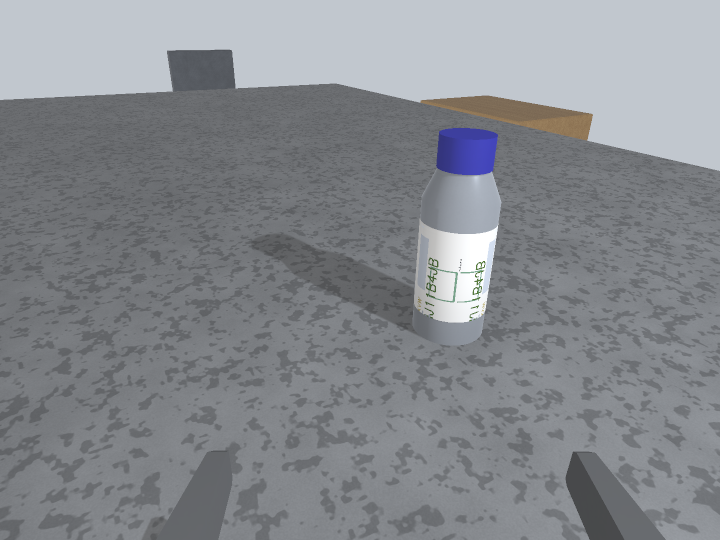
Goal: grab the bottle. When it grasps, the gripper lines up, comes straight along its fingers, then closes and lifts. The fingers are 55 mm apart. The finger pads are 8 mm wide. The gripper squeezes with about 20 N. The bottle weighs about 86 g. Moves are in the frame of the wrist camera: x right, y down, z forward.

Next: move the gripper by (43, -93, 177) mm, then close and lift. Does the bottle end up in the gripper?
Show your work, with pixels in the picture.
Open fingertips: (402, 153) and (507, 154)
Their height above the table: 97 mm
Way in: clear.
The fingers overlap it by 30 mm from their tips.
Width at the pads: 27 mm
Once gripped, the pads press on it head-on.
Weight: about 86 g
Center of mass: (455, 248)
The pads can hold that.
Answer: Yes

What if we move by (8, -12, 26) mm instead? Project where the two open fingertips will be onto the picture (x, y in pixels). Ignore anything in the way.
(298, 361) and (551, 363)

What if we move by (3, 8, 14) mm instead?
(267, 477) and (555, 477)

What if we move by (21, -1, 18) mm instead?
(359, 423) and (635, 424)

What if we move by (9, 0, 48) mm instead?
(314, 391) and (525, 392)

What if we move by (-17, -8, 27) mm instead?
(182, 380) and (436, 381)
